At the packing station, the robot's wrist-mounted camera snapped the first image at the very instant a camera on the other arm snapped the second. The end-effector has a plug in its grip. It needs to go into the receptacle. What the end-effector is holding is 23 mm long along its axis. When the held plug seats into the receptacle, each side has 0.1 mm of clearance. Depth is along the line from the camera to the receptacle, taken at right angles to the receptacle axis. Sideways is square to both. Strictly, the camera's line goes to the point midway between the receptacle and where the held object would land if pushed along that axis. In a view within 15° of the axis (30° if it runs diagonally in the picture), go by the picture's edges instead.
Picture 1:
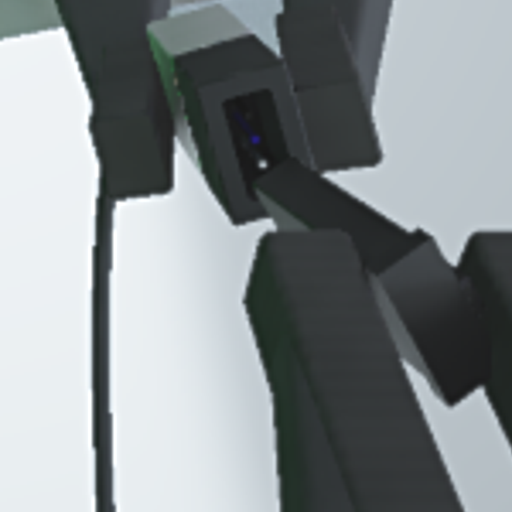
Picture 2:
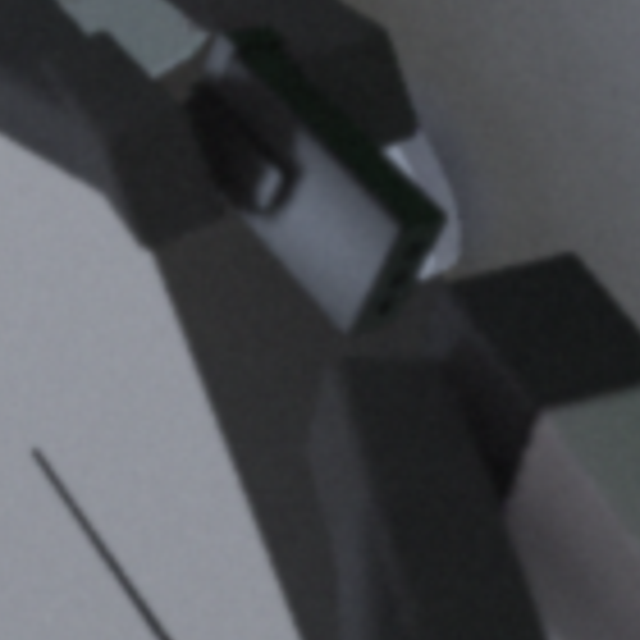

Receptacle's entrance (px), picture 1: (259, 145)
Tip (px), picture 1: (297, 215)
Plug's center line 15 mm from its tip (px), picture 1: (386, 281)
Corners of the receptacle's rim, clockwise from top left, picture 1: (220, 100), (270, 86), (298, 189), (249, 202)
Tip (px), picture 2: (399, 278)
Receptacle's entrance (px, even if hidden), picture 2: (480, 344)
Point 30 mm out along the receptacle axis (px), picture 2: (274, 62)
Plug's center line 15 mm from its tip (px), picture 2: (275, 147)
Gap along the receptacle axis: 9.2 mm
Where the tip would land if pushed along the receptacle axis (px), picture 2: (470, 379)
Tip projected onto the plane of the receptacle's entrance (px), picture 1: (267, 177)
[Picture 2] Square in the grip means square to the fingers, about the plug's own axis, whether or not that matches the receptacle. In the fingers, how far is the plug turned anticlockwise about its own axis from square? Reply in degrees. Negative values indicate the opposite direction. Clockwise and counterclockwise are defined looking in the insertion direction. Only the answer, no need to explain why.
30
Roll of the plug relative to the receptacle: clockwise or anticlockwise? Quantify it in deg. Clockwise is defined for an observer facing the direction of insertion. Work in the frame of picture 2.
13° anticlockwise
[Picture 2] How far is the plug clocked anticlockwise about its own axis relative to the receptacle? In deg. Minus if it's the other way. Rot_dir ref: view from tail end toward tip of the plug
13
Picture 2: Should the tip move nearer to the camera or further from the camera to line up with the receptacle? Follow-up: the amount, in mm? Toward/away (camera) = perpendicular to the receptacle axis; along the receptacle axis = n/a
3.3 mm nearer
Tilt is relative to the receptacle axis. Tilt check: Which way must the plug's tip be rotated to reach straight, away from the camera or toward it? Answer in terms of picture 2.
The tip must be rotated 6° toward the camera.
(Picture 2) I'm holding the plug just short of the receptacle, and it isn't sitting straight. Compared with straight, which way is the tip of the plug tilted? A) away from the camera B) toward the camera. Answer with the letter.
A
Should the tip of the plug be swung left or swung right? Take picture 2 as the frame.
It should be swung left.
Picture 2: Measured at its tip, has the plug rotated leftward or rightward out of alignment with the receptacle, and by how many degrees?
Rightward, 8°
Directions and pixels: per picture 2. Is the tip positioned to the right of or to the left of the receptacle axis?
Left
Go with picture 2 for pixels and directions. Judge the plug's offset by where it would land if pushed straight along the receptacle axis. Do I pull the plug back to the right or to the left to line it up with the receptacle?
right
